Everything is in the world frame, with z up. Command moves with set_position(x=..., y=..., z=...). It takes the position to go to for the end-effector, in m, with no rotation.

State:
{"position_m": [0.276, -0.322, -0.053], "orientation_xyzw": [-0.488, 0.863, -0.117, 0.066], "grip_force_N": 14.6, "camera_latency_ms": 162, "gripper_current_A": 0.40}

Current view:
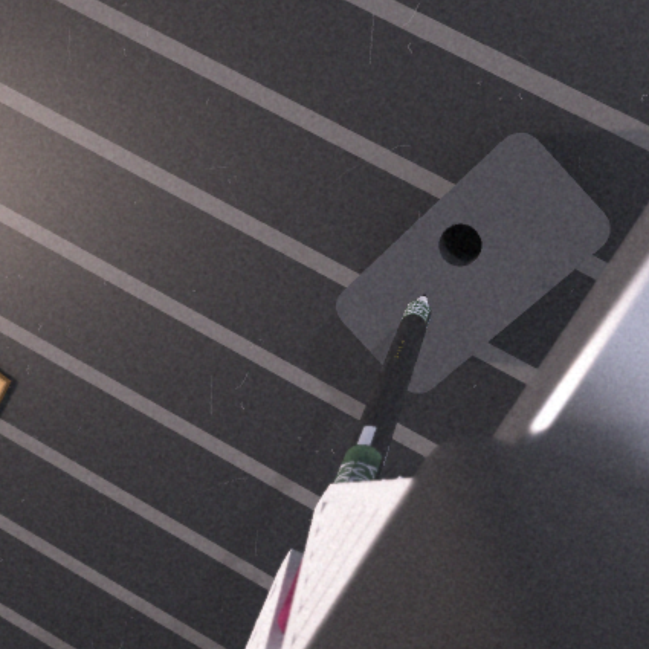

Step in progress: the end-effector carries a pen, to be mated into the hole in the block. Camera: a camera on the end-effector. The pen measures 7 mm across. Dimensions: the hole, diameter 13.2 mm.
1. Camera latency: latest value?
162 ms
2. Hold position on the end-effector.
set_position(x=0.276, y=-0.322, z=-0.053)
